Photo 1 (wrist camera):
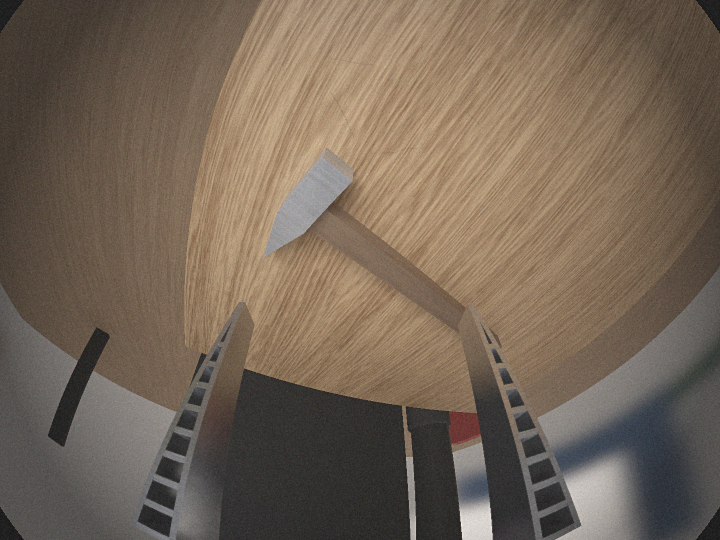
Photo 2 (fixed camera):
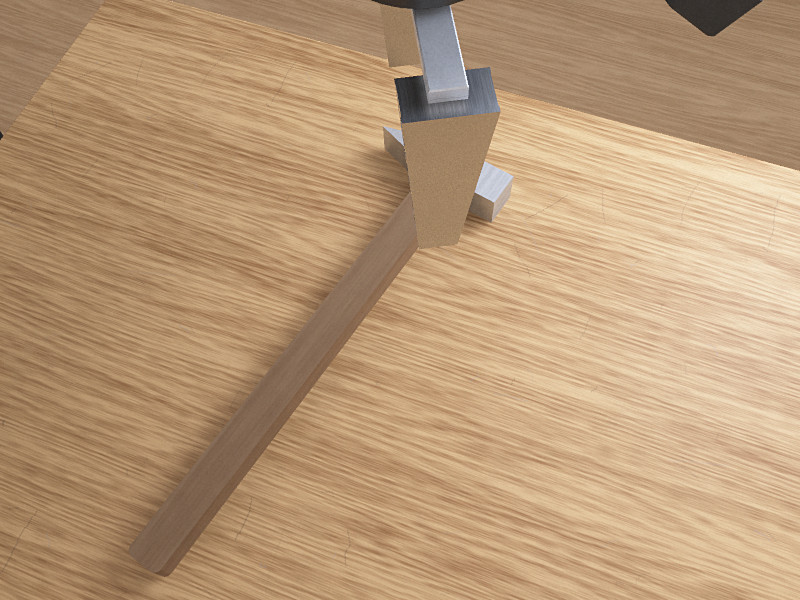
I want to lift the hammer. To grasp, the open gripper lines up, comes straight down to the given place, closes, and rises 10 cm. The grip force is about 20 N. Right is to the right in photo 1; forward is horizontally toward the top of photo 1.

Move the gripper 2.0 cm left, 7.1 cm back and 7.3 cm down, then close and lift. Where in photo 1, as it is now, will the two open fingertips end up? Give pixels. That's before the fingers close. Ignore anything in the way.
(274, 301) and (394, 302)

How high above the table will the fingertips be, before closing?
0.8 cm

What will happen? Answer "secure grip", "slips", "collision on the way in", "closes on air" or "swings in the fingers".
closes on air
